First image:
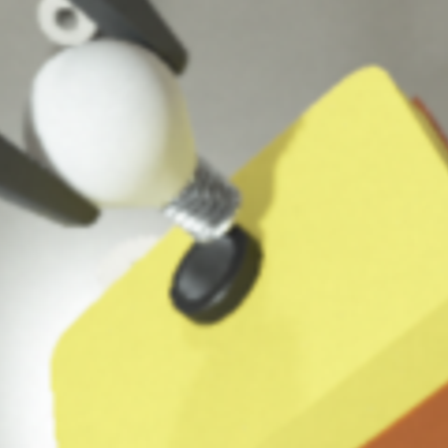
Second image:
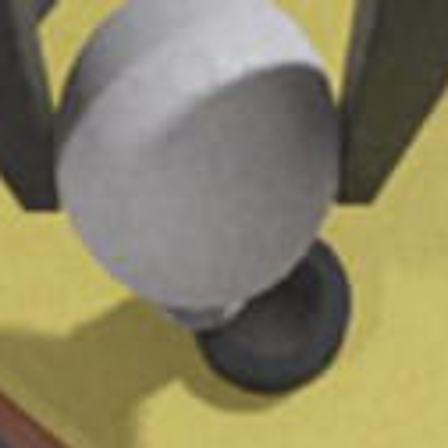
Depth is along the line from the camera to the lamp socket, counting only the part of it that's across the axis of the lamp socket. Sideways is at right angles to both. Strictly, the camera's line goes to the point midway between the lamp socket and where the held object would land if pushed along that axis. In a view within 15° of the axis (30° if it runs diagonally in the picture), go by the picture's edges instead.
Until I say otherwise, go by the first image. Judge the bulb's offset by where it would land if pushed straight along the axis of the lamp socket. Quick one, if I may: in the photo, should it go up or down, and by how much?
Down, 12.0 mm
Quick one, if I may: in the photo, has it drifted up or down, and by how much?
Up, 12.0 mm
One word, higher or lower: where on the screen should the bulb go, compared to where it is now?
lower
